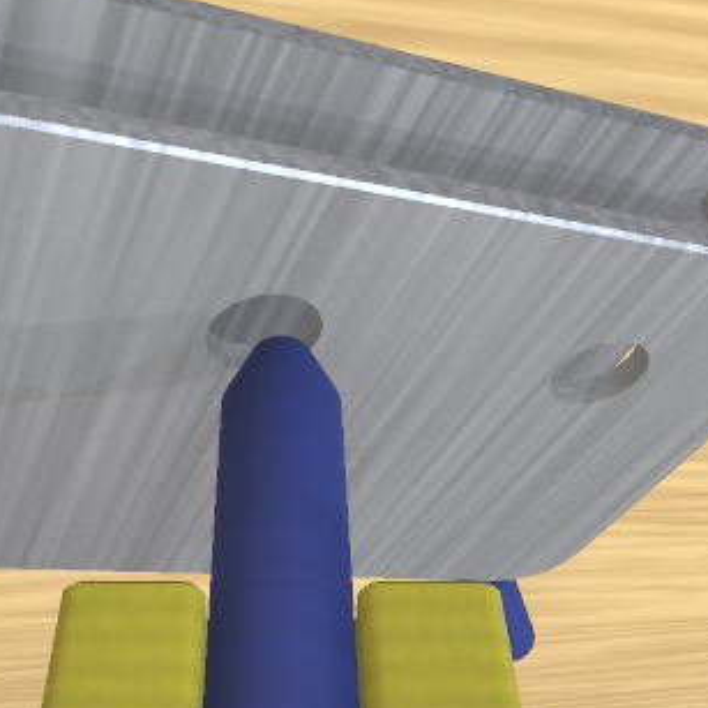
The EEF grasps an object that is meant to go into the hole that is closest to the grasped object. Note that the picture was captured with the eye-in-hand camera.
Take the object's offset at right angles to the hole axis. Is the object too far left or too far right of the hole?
right
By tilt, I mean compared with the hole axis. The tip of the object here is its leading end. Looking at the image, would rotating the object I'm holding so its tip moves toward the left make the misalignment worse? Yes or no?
No
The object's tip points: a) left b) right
b
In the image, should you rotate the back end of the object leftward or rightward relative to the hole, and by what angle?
Rightward, 8°
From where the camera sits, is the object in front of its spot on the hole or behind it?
behind
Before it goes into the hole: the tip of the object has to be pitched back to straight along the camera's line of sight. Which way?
Toward the lens
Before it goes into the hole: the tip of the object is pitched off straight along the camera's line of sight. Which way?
Away from the lens
